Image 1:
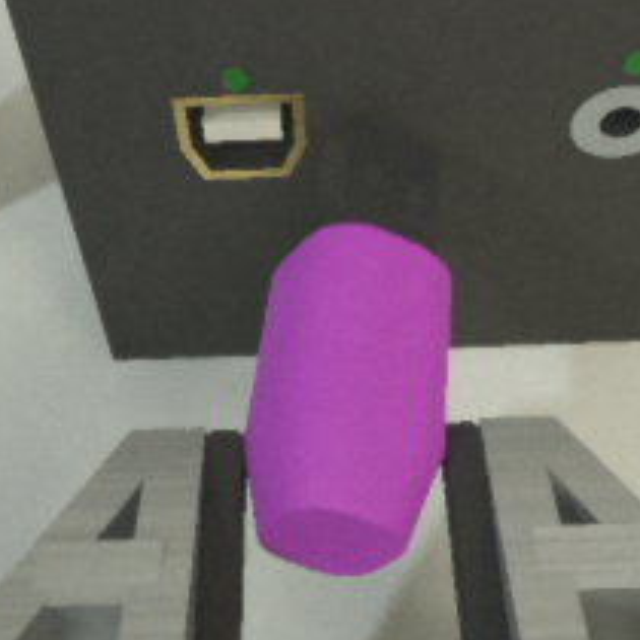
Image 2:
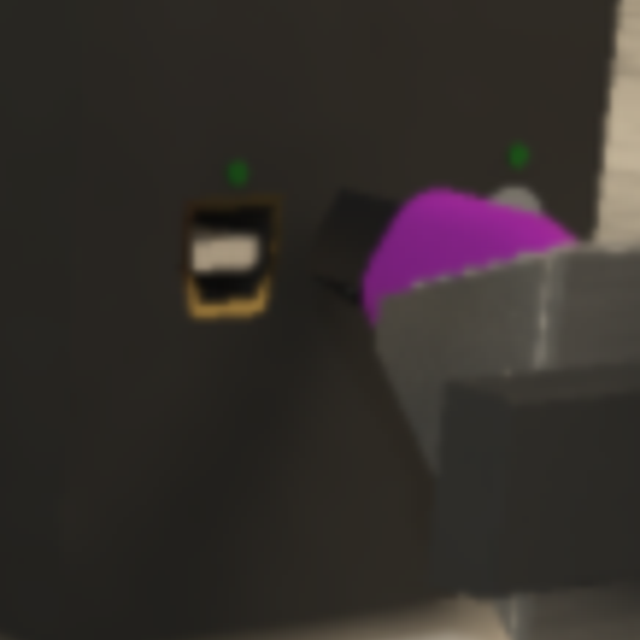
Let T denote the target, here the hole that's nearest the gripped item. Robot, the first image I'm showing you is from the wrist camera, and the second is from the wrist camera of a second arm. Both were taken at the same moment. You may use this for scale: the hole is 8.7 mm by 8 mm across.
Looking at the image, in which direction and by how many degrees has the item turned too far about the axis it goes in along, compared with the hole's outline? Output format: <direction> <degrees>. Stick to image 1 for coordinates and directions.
clockwise 31
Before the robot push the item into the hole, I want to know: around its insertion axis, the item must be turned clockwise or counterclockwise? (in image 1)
Counterclockwise
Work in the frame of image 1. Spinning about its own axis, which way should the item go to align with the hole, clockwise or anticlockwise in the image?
It should go anticlockwise.
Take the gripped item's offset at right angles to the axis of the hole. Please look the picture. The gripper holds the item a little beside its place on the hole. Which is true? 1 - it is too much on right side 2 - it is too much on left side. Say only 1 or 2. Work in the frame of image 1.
1
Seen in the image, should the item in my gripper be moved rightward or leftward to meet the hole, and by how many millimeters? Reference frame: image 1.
Leftward, 11 mm
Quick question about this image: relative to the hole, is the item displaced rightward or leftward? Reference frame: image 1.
It's displaced rightward.
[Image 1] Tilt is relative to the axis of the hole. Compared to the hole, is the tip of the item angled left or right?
Right.
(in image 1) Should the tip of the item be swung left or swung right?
It should be swung left.
